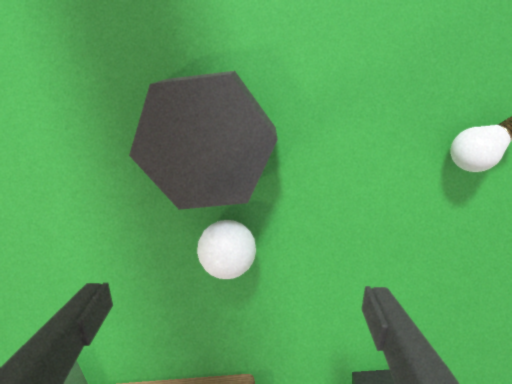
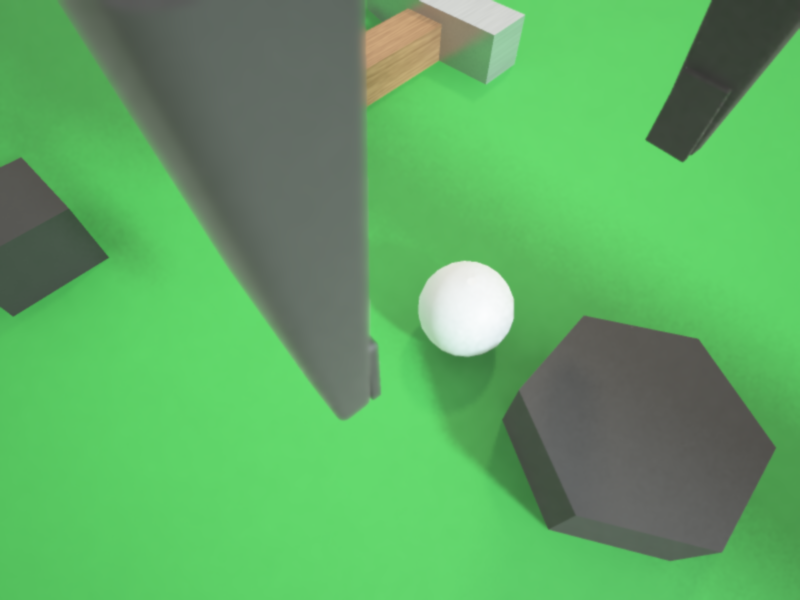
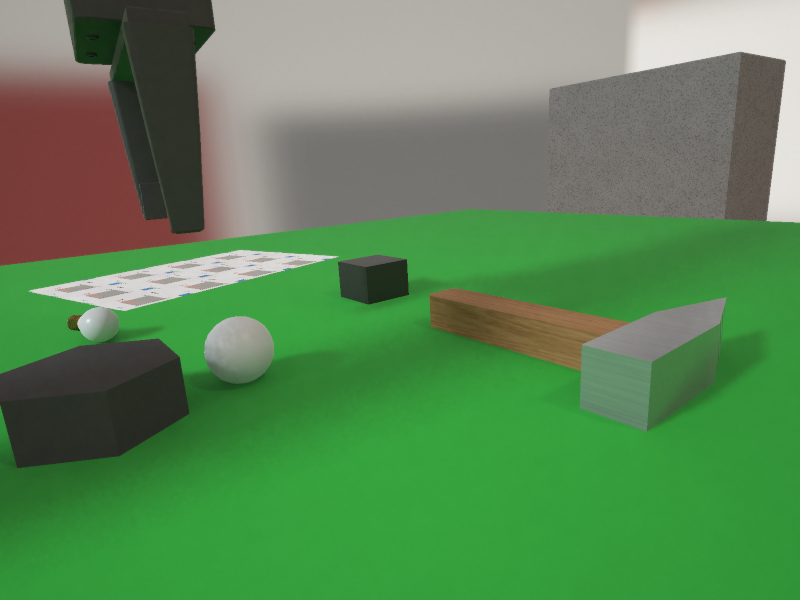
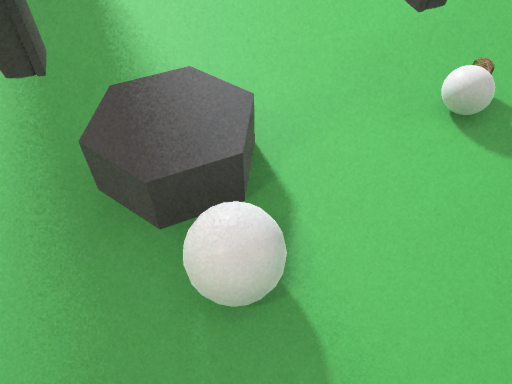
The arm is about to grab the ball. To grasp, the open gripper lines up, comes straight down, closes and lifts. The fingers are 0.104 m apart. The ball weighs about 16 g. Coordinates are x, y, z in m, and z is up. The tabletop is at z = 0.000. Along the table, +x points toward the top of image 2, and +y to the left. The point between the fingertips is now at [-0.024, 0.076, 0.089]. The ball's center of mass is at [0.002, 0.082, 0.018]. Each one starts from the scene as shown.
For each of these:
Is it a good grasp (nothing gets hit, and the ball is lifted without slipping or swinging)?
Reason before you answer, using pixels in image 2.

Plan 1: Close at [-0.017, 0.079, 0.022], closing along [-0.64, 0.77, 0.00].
Open fingertips: [364, 439] and [570, 275]
Their height above the table: 0.022 m
Way in: clear.
The fingers overlap it by 0.011 m from their tips.
They only catch its edge, so the first finger pushes it aside.
Answer: No.

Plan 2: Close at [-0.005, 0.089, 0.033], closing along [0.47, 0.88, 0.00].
Open fingertips: [330, 251] and [595, 367]
Their height above the table: 0.033 m
Way in: clear.
The fingers overlap it by 0.004 m from their tips.
They meet a corner or a slope.
That's too steep for friction to hold.
Answer: No.
